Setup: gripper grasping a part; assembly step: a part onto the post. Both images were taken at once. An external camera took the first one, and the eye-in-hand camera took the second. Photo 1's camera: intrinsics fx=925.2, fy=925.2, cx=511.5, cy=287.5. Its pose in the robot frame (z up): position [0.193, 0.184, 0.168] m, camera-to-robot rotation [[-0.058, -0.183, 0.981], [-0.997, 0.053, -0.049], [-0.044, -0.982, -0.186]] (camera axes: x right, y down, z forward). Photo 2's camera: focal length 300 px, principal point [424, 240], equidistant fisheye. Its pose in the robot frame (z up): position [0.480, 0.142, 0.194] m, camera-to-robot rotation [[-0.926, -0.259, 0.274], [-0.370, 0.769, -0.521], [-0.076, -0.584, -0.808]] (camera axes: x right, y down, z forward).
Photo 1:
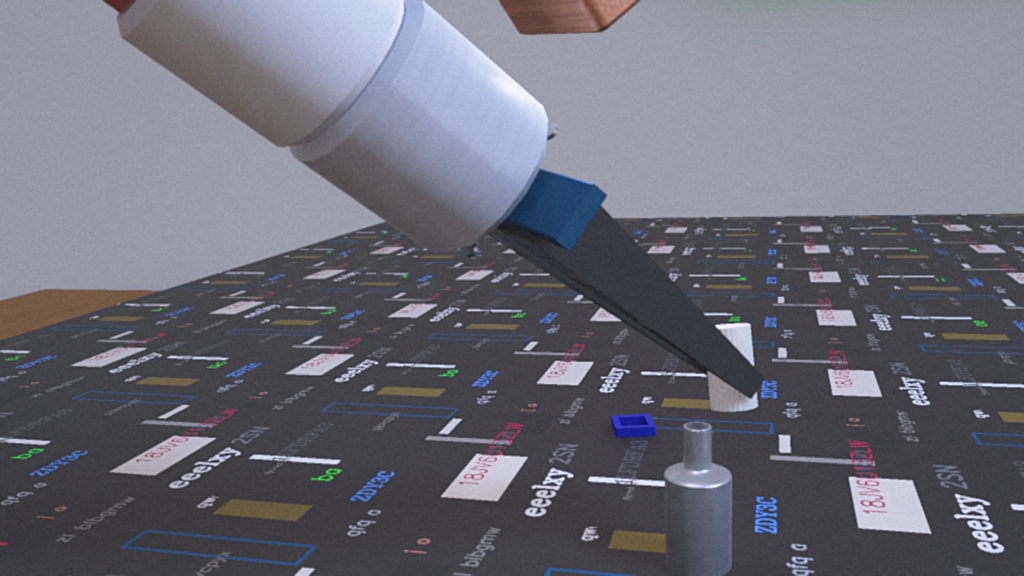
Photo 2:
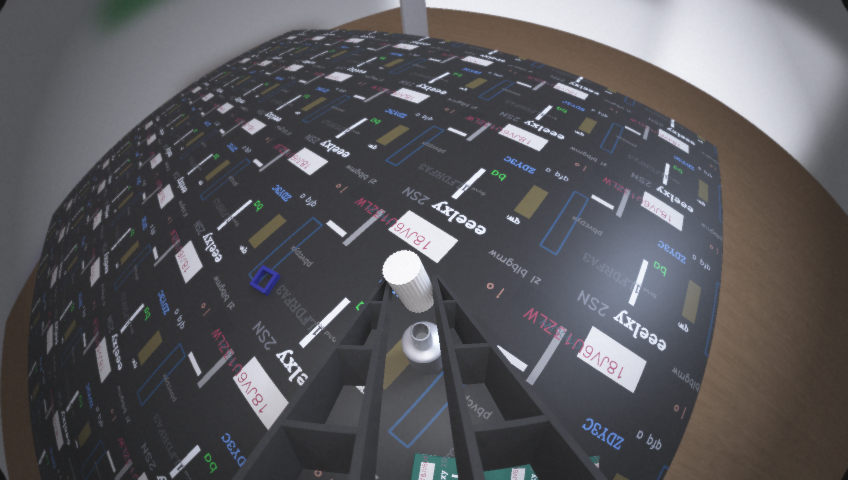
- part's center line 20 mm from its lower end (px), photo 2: [408, 278]
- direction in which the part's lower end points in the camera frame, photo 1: [0.10, 0.99, 0.03]
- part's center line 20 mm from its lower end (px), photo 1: [729, 353]
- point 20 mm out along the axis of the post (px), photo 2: [416, 316]
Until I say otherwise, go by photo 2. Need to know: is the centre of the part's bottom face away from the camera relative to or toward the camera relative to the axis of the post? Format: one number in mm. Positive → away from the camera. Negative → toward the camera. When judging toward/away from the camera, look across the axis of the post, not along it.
16
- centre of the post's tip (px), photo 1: [697, 426]
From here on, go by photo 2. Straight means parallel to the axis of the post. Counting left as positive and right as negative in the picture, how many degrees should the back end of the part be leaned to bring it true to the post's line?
-9°
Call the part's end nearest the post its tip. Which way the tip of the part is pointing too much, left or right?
It points too much to the right.
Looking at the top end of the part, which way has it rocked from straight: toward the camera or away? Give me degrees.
Away from the camera, 3°
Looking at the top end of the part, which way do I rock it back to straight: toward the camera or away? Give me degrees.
Toward the camera, 3°
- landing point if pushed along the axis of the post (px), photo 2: [420, 300]
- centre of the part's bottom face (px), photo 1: [734, 407]
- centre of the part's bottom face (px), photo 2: [419, 297]
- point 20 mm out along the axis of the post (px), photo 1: [697, 372]
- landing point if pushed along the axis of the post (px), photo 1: [734, 417]
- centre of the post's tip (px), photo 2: [420, 331]
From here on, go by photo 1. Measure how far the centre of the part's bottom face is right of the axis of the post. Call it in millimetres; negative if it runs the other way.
13
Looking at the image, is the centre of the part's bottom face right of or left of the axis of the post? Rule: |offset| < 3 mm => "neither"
right
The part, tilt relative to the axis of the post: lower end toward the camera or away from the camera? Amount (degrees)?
8° toward
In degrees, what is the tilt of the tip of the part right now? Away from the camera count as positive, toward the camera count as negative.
-8°
